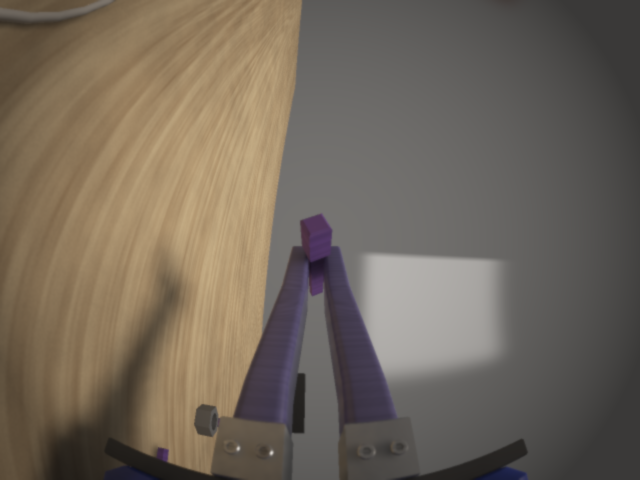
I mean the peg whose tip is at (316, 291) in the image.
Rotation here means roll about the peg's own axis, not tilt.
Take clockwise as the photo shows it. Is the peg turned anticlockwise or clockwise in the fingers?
anticlockwise
